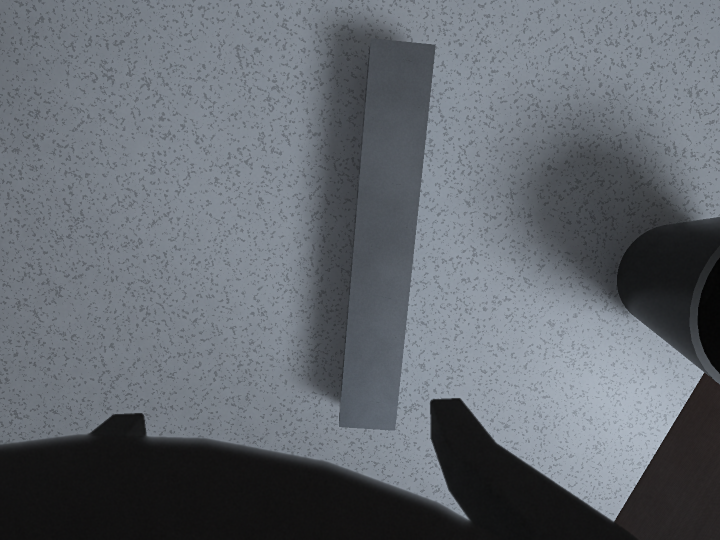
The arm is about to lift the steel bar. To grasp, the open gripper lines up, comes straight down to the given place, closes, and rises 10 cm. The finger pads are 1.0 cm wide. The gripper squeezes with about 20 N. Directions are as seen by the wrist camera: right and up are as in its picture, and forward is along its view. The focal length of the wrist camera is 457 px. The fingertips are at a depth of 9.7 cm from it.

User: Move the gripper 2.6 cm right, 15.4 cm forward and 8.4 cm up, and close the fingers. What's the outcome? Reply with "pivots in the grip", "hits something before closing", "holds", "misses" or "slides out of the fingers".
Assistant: pivots in the grip

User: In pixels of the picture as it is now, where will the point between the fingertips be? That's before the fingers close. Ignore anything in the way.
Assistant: [379, 177]

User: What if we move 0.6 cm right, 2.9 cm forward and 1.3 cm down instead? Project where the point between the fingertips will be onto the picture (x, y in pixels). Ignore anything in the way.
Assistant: [328, 439]

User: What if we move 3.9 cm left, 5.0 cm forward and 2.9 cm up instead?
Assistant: [193, 282]

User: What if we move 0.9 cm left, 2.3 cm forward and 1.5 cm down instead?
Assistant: [267, 452]

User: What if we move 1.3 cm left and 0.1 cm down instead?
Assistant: [226, 432]
